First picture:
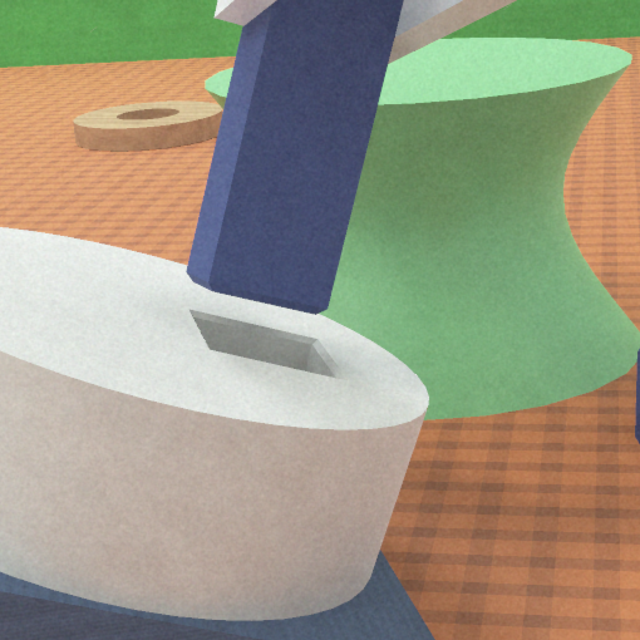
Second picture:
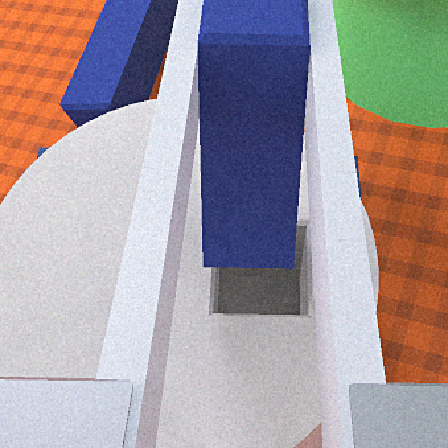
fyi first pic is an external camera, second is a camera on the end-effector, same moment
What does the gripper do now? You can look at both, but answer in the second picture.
Tilt the held peg's back end 10 degrees towards the camera, pivoting on its tip. Move the held peg 2.9 mm right and 4.2 mm towards the camera. Then guide it straight in.

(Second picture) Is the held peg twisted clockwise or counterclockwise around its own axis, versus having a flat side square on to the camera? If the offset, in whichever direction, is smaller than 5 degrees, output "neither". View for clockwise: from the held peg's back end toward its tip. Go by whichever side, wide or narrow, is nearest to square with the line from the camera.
neither
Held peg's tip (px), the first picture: (252, 298)
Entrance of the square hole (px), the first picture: (266, 343)
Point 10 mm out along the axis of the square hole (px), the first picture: (285, 279)
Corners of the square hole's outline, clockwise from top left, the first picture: (194, 311), (313, 339), (342, 378), (214, 349)
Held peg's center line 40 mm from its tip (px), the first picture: (317, 25)
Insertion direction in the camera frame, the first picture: [-0.26, 0.91, 0.31]
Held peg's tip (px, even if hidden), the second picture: (249, 233)
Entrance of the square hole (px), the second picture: (262, 265)
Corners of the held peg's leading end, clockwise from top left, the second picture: (214, 202), (286, 204), (287, 267), (209, 265)
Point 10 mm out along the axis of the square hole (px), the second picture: (263, 242)
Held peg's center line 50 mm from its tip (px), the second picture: (254, 46)
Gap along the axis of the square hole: 5.3 mm
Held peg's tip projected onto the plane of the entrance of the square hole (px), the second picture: (249, 245)
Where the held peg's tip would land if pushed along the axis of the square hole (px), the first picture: (243, 331)

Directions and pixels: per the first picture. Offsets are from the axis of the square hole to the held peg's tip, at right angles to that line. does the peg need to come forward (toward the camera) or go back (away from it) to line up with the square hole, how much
forward, 3.4 mm

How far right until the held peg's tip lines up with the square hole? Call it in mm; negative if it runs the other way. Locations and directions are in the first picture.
3.8

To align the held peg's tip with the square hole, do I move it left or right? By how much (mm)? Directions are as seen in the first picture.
Right, 3.8 mm
